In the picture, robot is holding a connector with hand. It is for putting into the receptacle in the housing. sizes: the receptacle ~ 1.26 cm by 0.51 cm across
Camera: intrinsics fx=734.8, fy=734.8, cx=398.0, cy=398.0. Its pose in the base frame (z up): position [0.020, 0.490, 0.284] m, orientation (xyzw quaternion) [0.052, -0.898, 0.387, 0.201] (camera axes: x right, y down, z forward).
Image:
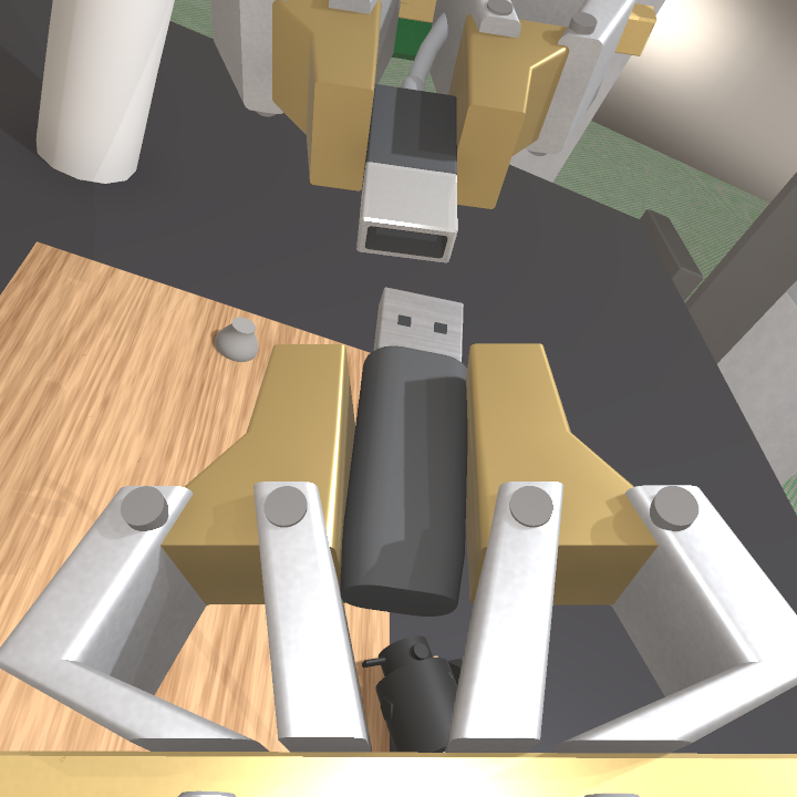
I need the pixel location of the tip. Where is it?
(420, 303)

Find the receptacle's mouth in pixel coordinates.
(406, 242)

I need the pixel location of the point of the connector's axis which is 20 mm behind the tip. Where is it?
(412, 418)

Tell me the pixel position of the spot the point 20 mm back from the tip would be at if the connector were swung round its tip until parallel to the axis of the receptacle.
(417, 418)

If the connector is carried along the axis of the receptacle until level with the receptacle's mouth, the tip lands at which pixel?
(422, 244)

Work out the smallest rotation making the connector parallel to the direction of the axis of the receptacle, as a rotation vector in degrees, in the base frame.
[1, 0, 2]

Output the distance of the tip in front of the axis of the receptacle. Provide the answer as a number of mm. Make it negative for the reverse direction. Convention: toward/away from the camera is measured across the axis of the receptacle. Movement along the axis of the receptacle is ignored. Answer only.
-0.4

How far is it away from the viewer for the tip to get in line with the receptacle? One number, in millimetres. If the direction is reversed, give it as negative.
-0.4

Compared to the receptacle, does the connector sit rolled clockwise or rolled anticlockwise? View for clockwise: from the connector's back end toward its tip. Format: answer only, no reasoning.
Clockwise

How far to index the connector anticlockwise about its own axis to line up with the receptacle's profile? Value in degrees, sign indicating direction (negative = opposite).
+4.6

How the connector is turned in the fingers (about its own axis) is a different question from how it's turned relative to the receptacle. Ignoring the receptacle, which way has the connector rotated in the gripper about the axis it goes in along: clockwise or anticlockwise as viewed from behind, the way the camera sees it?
clockwise

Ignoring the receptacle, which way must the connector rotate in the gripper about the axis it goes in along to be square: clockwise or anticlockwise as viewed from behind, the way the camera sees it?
anticlockwise

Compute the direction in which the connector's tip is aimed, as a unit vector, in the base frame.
[-0.03, -0.97, 0.26]

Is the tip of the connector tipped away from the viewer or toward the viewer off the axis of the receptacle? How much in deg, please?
0.2 deg away

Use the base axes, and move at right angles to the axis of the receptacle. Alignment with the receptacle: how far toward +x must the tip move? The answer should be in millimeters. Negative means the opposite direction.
+2.5

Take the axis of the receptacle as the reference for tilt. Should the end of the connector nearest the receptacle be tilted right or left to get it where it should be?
left

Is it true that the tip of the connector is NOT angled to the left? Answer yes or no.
yes

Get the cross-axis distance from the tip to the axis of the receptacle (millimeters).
2.6
